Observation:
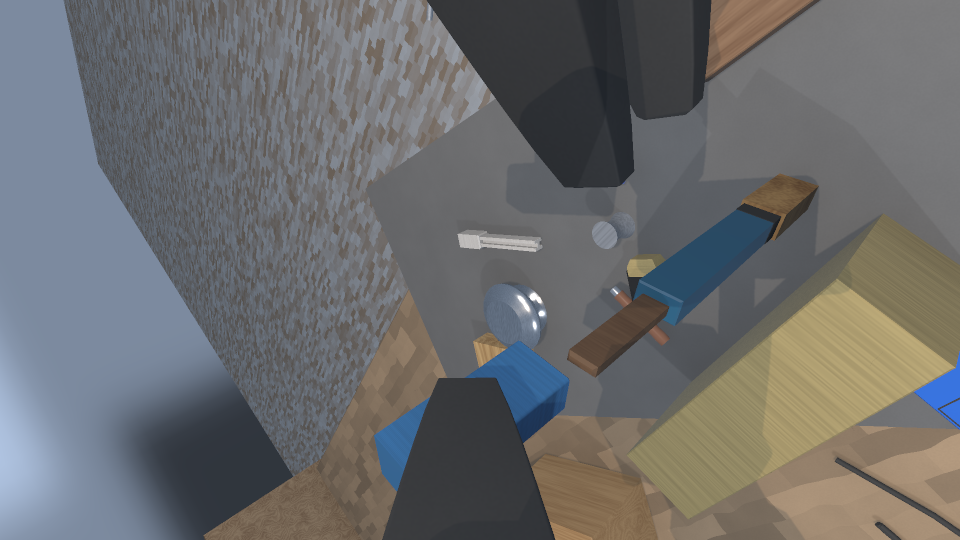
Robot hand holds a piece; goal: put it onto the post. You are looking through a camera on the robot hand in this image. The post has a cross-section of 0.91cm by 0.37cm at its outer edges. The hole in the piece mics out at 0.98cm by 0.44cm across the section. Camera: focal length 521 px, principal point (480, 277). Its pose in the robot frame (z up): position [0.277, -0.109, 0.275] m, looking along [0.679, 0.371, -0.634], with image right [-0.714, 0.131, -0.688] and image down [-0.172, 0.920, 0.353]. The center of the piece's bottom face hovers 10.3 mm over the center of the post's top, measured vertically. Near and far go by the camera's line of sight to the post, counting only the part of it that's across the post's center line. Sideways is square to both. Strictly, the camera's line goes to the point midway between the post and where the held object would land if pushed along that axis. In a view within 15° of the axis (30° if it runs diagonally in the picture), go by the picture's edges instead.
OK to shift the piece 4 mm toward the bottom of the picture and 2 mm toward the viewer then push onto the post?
No. Swing the piece's back end 8.4° toward the viewer, pivoting on its leading end. Then make that move, and push it straight on.
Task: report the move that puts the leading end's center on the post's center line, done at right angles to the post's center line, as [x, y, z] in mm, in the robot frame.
[-4.6, 1.4, 0.0]
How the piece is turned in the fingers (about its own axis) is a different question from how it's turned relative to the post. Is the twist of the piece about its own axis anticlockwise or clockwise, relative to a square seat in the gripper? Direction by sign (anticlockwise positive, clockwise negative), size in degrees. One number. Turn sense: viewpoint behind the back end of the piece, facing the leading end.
+0.2
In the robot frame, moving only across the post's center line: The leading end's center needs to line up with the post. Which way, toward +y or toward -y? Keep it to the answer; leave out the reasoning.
+y
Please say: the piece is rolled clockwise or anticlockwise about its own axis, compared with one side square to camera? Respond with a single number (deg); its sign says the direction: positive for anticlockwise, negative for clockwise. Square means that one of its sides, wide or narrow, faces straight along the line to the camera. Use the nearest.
+26.8
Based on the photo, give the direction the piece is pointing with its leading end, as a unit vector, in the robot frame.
[-0.10, -0.10, -0.99]
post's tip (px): (580, 365)
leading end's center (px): (541, 373)
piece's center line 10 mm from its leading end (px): (513, 395)
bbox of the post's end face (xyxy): [568, 355, 592, 375]
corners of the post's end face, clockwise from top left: (569, 355), (592, 369), (591, 375), (568, 360)
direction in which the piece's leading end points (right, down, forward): [0.74, -0.42, 0.52]
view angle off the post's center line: 46.8°
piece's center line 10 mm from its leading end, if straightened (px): (516, 393)
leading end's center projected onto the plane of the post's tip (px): (565, 355)
